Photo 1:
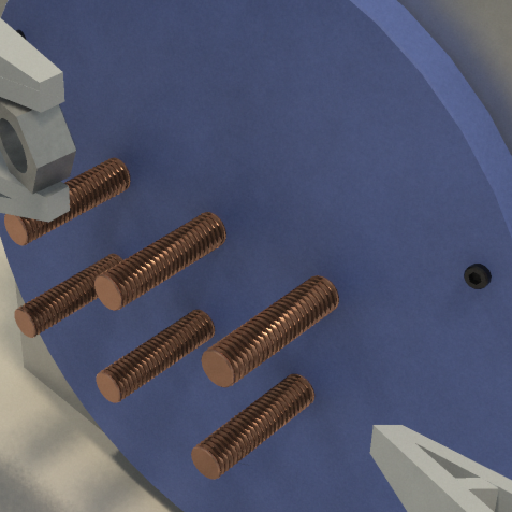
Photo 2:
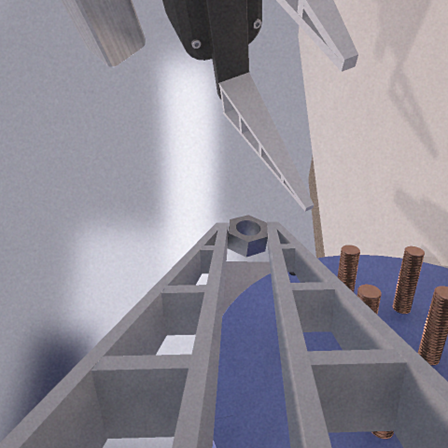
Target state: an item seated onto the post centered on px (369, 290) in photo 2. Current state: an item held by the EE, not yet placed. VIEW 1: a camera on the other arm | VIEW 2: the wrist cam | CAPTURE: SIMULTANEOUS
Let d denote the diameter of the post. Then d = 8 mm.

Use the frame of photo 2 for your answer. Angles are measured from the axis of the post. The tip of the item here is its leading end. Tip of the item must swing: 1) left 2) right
2
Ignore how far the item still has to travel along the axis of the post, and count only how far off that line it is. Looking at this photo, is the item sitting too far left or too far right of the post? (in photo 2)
It's sitting too far left.
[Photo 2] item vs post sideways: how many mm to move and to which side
43.2 mm, right
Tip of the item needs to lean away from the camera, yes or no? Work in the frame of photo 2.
No
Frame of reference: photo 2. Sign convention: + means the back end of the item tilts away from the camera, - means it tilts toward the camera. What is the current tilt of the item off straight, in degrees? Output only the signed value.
-10
